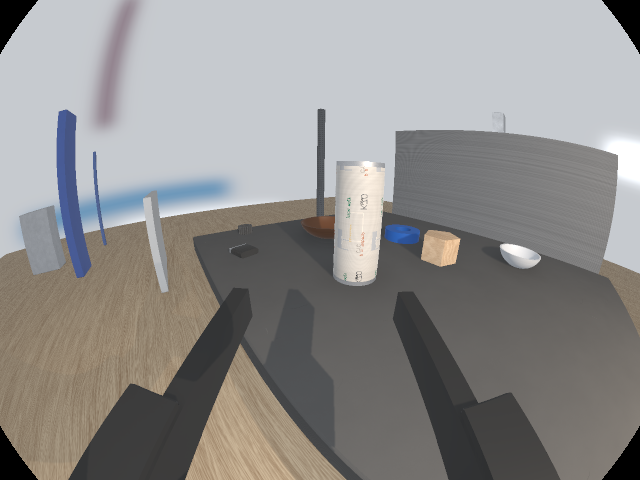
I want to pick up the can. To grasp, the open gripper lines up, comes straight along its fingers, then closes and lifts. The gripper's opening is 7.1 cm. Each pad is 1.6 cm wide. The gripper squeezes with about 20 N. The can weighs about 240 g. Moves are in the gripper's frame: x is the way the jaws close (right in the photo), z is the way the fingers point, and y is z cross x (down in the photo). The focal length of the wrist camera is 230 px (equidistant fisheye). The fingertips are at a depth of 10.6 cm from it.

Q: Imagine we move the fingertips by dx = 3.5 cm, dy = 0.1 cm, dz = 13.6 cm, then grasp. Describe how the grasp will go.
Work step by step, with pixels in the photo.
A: Open fingertips: (323, 231) and (390, 232)
Their height above the table: 6.2 cm
Way in: clear.
The fingers overlap it by 0.2 cm from their tips.
They only catch its edge, so the first finger pushes it aside.
Answer: A finger catches its edge, and pushes it aside.
